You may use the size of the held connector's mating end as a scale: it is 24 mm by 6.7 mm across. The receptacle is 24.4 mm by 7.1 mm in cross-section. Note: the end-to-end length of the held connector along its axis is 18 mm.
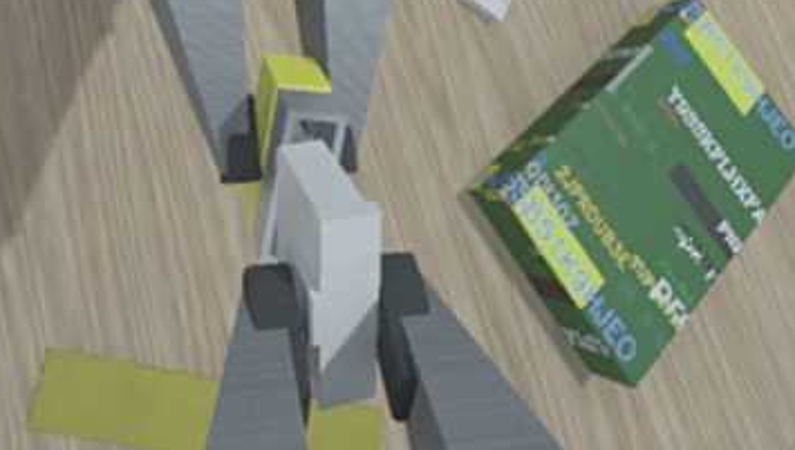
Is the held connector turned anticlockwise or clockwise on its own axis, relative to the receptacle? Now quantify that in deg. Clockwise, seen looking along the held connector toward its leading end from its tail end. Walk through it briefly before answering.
Across its leading end, its midline runs from (276, 224) to (321, 215)
Matched to the receptacle, that would run from (276, 220) to (321, 219)
So it's rolled about 11° anticlockwise
Answer: 11° anticlockwise
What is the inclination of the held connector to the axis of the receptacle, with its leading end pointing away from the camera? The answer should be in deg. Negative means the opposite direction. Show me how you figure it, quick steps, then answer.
If it were straight, the held connector would be seen about 38° from end-on
It's seen about 41° from end-on
Its tail end leans 41 - 38 = 3° further from the camera, so its leading end points nearer to the camera
Answer: -3
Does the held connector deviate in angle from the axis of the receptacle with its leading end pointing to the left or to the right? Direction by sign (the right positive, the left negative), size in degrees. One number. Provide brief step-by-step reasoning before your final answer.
Leading end at (299, 219)
10 mm back along its center line: (325, 269)
If it were straight, that would be at (317, 269)
The difference has a component of 8.1 px to the right
At about 8.01 px/mm, that's 8.1 / 8.01 = 1.0 mm
Its tail end leans asin(1.0 / 10) = 6° that way, so its leading end points to the left
Answer: -6
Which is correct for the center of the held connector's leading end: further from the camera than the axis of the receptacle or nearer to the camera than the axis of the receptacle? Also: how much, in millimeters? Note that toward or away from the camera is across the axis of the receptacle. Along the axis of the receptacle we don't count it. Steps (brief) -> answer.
Leading end at (299, 219), receptacle at (303, 190)
Gap along the axis ≈ 13.7 mm
Pushed straight in, it lands at (279, 165)
Its miss has a component of 31.9 px nearer to the camera
Scale that way ≈ 5.54 px/mm
Offset = 31.9 / 5.54 = 5.8 mm
Answer: 5.8 mm nearer
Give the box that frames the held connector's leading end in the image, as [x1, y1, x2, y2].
[275, 138, 322, 298]
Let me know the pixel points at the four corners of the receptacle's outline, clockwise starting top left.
(295, 118), (338, 122), (310, 258), (268, 256)
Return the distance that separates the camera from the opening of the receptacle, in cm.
12.2 cm
